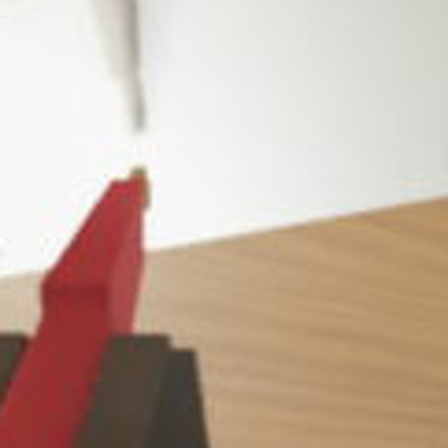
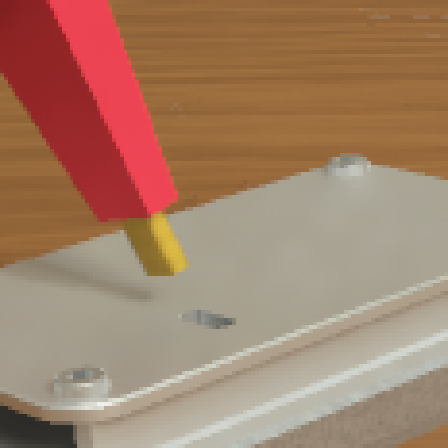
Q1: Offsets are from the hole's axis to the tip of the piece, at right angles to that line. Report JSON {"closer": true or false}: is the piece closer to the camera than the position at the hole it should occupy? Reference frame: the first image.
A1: {"closer": true}
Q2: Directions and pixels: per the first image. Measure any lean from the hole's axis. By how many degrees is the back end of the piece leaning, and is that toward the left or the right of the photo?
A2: 14.3°, toward the left.
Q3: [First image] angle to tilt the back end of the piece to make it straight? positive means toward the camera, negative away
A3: -15.3°
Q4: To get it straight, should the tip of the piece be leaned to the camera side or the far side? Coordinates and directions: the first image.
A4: Lean it 15.3° to the camera side.
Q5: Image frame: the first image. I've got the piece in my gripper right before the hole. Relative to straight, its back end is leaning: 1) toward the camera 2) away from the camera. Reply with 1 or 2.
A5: 1
